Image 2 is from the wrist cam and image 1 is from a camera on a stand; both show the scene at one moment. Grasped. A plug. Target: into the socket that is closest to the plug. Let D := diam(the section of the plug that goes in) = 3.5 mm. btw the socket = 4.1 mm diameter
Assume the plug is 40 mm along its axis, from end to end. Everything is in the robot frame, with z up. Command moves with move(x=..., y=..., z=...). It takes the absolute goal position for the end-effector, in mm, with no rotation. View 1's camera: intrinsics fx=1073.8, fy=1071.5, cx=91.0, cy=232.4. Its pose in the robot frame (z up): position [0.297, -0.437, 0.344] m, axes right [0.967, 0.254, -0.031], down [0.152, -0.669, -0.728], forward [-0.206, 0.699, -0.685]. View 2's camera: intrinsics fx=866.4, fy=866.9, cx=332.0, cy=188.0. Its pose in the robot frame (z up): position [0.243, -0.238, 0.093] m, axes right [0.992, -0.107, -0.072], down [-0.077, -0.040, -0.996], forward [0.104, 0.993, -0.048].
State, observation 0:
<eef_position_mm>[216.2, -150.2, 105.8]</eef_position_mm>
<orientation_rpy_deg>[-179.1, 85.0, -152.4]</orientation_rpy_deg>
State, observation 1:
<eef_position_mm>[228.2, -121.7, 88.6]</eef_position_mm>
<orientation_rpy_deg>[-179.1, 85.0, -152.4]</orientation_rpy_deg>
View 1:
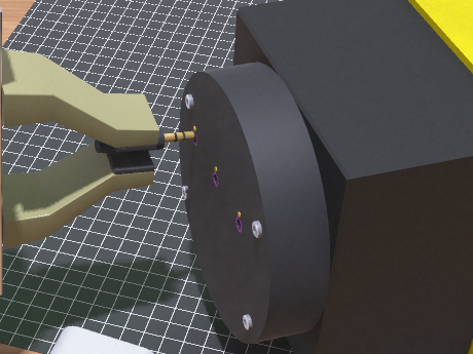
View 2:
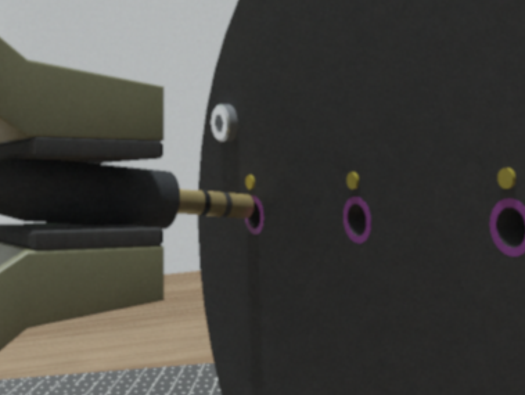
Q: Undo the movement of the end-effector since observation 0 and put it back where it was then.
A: move(x=216.2, y=-150.2, z=105.8)
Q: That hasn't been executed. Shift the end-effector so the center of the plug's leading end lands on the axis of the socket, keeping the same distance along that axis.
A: move(x=228.4, y=-122.1, z=87.4)
